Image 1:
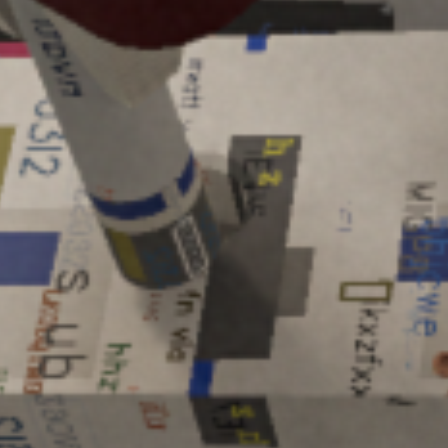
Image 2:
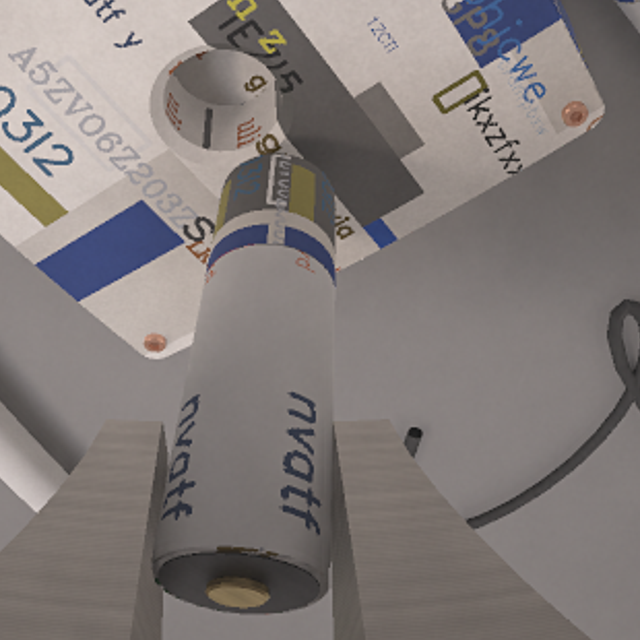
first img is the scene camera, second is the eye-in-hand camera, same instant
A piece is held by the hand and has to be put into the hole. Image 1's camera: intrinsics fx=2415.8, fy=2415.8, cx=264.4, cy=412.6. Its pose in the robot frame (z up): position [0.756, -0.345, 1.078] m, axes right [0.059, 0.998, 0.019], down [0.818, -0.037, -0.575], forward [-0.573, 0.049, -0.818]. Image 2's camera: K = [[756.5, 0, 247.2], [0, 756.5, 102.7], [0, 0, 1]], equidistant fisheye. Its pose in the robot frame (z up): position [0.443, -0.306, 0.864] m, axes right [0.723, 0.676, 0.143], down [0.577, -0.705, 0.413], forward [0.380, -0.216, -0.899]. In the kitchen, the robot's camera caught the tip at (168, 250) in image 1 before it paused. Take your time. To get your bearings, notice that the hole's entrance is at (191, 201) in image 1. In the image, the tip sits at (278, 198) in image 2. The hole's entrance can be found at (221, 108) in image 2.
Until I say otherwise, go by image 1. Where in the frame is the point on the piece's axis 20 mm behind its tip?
(136, 166)
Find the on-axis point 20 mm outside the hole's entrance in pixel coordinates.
(169, 123)
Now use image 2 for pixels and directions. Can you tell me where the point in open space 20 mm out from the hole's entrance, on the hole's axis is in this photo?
(217, 185)
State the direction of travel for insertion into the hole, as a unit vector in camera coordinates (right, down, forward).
[0.00, -0.51, 0.86]
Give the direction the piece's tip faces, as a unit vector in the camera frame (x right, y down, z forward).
[0.09, -0.51, 0.85]
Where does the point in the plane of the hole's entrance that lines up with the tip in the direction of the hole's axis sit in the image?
(277, 176)
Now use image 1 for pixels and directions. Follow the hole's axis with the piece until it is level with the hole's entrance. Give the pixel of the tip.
(175, 273)
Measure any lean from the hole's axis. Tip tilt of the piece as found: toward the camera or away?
As found, the tip is tilted 4° toward the camera.
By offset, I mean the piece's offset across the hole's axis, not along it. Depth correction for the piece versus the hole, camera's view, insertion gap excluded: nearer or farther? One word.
farther
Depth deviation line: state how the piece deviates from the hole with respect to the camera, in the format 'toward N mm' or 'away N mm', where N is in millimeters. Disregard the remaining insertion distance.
toward 15 mm
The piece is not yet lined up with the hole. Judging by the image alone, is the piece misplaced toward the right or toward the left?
Toward the left
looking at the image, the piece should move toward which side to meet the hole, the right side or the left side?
the right side
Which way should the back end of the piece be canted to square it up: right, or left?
It should be canted right.
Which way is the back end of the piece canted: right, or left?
It's canted left.
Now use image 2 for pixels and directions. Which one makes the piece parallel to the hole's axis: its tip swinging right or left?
left
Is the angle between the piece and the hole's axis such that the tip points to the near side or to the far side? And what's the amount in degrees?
0°
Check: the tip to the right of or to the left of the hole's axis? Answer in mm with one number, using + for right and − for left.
+9
